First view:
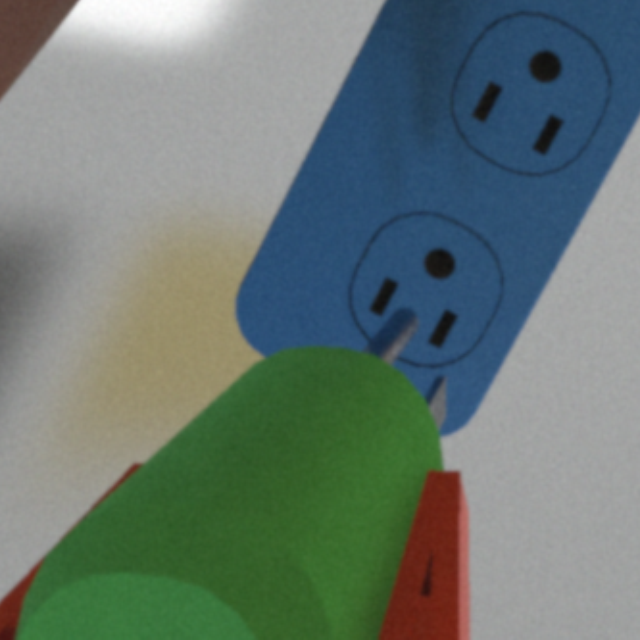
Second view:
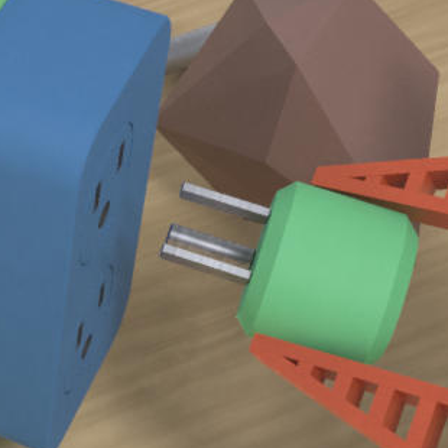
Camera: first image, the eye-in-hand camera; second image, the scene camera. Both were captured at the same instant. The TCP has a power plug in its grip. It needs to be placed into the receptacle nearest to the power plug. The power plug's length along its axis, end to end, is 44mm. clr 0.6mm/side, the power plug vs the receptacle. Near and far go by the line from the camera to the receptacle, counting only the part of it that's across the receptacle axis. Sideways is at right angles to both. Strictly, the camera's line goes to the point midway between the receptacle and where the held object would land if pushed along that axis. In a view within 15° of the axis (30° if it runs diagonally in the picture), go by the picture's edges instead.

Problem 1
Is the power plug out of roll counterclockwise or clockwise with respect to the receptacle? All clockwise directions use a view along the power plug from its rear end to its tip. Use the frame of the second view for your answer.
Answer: Counterclockwise
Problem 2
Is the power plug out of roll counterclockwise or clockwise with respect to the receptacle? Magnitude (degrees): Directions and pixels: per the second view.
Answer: Counterclockwise, 29°
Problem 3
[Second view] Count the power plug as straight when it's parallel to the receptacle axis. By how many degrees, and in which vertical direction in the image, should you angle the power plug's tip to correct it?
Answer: 2° up
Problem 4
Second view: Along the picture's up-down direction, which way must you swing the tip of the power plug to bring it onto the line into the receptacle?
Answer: Upward
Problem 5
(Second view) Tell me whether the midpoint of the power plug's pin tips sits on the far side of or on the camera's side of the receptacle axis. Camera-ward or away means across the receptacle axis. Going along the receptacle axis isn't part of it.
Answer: Camera's side
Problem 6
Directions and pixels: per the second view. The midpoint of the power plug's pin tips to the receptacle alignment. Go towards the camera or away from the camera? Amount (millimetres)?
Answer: Away, 2.0 mm
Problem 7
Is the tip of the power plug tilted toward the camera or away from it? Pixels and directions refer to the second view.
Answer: toward
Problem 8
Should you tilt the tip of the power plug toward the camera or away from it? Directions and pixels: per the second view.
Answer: away
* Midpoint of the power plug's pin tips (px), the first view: (405,358)
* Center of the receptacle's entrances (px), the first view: (425,290)
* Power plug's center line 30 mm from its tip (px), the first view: (265,554)
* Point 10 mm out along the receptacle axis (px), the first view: (401,330)
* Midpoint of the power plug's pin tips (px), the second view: (169,226)
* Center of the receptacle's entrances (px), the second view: (106,194)
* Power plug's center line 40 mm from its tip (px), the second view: (375,292)
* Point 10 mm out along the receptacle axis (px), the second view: (154,211)
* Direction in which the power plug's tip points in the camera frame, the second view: [-0.93, -0.30, 0.23]
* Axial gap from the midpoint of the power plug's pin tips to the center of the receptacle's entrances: 14.1 mm
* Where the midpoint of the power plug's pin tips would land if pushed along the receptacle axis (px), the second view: (101,202)
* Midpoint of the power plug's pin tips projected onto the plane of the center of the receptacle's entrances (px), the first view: (438,297)
